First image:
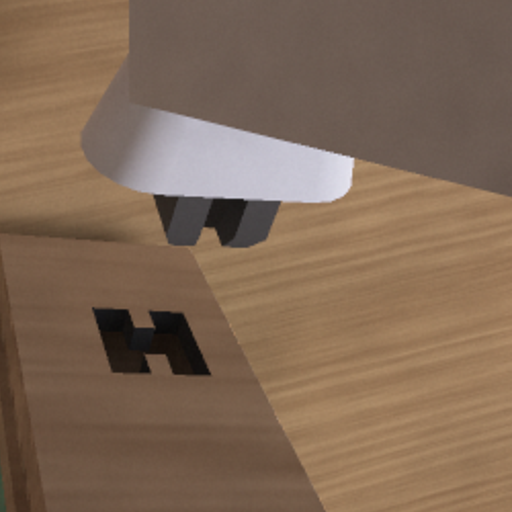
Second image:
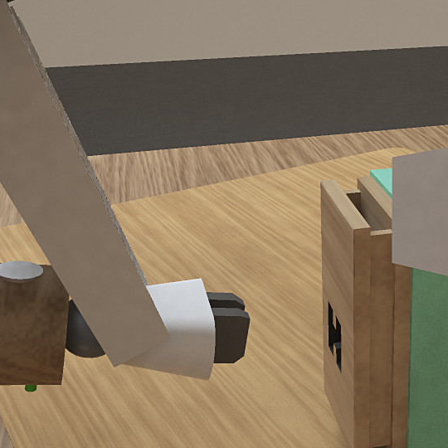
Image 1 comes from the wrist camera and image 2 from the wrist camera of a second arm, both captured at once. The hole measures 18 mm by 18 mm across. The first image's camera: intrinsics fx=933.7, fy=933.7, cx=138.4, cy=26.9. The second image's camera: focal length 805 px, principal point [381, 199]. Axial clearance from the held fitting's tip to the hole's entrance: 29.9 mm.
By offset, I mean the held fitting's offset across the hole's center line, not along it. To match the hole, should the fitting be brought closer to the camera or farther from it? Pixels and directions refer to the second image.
Farther
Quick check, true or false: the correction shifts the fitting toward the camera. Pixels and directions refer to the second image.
False
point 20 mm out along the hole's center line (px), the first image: [176, 242]
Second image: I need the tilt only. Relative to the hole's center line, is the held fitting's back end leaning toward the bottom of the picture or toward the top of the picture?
up
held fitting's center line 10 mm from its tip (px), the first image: [214, 168]
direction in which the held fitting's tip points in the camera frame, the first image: [-0.23, 0.85, 0.47]
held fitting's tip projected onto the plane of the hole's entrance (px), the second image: [335, 314]
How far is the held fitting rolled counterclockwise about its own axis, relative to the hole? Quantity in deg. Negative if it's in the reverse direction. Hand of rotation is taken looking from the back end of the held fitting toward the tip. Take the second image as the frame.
+1
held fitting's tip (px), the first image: [197, 217]
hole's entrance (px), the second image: [334, 336]
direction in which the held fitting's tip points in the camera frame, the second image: [0.92, 0.08, 0.37]
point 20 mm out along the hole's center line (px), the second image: [274, 345]
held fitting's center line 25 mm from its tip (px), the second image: [162, 326]
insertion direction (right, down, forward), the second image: [0.96, -0.10, 0.28]
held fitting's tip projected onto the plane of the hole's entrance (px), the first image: [155, 373]
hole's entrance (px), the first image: [149, 340]
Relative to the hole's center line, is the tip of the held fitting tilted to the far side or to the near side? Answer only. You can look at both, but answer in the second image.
far side
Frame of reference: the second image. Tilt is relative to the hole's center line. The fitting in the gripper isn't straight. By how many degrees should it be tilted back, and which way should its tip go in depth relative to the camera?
8°, tip toward the camera
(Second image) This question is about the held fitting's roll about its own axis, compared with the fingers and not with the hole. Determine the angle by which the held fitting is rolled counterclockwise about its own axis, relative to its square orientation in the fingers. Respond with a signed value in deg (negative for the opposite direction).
-18
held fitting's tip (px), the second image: [243, 327]
